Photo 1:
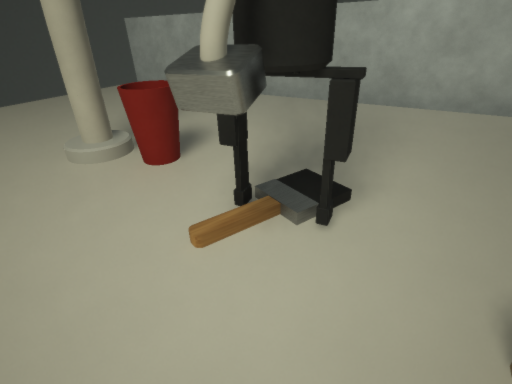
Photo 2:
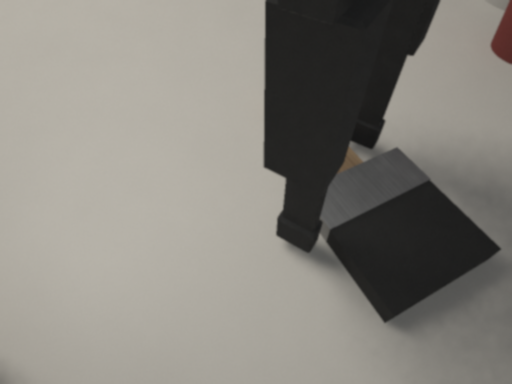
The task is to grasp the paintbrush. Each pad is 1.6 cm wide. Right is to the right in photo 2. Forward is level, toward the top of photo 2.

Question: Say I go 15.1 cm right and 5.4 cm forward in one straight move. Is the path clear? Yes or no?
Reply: No
